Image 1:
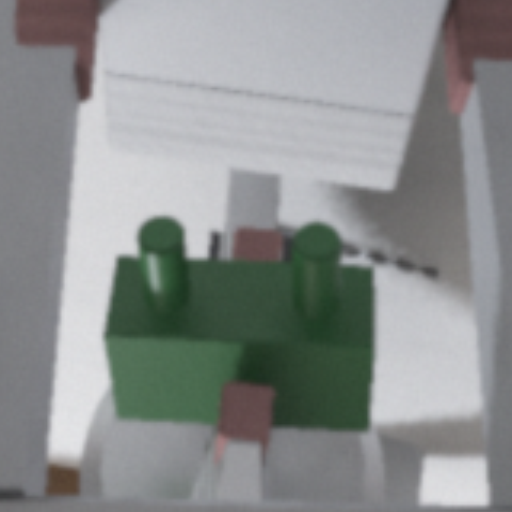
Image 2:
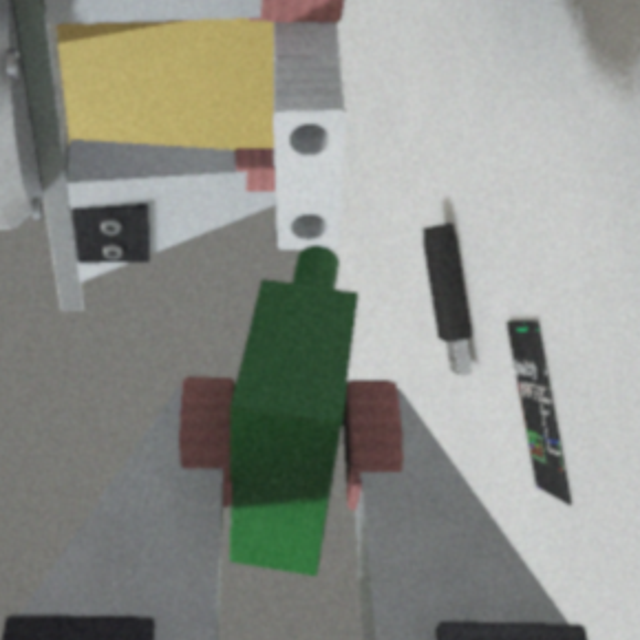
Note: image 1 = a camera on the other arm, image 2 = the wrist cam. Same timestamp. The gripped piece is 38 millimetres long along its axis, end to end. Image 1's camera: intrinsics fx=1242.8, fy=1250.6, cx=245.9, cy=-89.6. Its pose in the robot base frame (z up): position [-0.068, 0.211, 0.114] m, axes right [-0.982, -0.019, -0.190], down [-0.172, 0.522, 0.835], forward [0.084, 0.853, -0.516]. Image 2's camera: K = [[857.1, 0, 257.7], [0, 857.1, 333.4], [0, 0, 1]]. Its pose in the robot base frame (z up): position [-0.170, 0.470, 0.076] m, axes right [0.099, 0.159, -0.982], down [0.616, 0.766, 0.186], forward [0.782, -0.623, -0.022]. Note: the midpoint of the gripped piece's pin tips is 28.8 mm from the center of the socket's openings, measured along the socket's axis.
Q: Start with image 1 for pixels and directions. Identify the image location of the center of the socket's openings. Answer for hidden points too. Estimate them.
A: (256, 124)
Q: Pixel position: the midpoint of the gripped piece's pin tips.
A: (238, 235)
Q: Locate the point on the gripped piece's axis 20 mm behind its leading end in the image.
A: (242, 319)
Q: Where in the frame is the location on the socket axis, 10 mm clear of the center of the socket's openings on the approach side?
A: (252, 167)
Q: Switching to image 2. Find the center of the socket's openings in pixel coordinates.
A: (309, 185)
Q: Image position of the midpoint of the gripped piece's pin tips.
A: (313, 307)
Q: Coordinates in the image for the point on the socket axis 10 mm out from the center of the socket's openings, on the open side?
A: (310, 223)
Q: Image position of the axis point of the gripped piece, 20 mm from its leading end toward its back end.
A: (297, 399)
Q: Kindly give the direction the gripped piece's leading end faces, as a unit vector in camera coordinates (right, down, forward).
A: [0.17, -0.72, 0.68]
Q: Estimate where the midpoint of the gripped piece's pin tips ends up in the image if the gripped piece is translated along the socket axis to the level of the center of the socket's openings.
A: (309, 189)
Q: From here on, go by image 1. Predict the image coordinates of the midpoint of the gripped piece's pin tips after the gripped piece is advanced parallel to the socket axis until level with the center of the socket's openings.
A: (249, 123)
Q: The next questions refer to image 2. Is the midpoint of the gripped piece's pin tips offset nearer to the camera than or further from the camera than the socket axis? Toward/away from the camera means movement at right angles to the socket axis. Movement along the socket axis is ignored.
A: Further
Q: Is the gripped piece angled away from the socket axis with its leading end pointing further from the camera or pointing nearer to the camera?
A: Further
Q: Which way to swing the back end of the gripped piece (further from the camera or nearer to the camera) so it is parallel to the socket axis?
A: Further
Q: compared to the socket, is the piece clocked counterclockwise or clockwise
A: clockwise
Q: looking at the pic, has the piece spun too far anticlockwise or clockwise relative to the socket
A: clockwise
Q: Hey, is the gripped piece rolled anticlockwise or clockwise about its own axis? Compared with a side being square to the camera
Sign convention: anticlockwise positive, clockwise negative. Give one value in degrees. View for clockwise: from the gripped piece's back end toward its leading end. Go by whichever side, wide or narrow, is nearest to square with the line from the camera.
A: 3.0
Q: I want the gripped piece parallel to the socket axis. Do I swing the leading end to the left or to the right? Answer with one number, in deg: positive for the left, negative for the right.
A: 8.7
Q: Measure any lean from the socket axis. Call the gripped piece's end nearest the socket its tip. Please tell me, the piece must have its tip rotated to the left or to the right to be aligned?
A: To the left.
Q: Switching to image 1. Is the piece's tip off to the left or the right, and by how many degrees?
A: The left, 5.1°
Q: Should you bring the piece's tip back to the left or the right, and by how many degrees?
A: The right, 5.1°
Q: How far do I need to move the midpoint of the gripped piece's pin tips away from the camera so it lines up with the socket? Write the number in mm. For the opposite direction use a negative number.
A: 0.0
